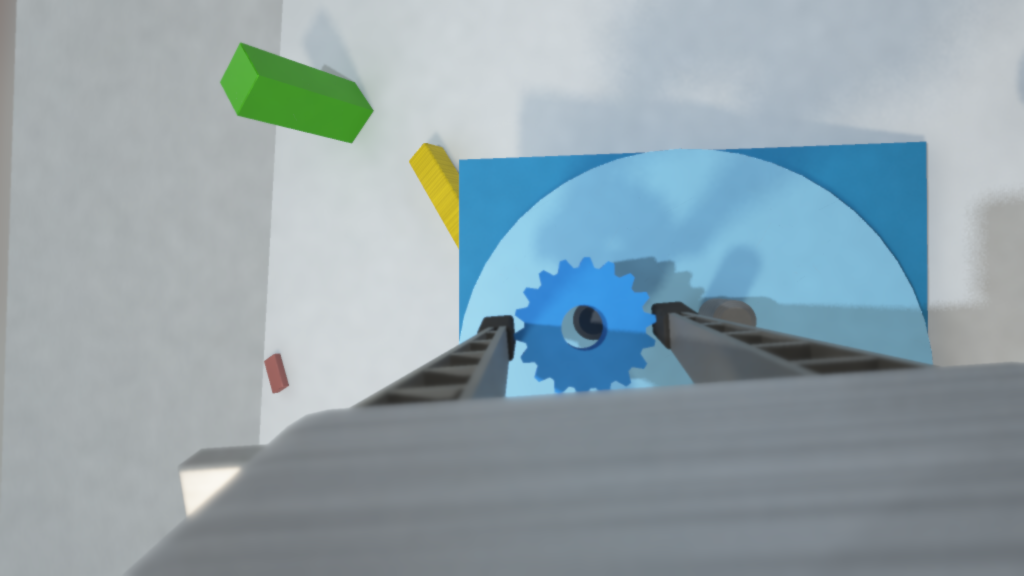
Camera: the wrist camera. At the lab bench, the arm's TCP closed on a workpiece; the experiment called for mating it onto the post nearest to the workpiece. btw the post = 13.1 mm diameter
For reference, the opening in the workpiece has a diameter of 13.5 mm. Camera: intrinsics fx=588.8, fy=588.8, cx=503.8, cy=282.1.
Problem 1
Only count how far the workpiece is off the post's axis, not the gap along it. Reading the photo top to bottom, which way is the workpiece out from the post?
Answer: Toward the bottom

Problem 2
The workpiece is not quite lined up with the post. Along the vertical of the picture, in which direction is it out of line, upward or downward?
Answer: Downward

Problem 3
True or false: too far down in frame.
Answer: True

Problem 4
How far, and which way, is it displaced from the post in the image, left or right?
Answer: 3.6 mm left

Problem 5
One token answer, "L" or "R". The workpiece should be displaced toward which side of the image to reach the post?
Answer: R

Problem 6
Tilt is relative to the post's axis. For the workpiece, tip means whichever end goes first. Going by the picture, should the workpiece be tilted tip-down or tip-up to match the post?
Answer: tip-up

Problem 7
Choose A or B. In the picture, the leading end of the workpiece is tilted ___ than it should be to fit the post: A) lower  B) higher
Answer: A

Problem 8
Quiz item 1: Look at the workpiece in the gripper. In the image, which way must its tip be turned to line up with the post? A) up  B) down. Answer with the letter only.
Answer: A

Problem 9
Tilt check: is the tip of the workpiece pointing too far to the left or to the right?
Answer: left

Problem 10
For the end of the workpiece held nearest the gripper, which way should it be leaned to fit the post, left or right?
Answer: left
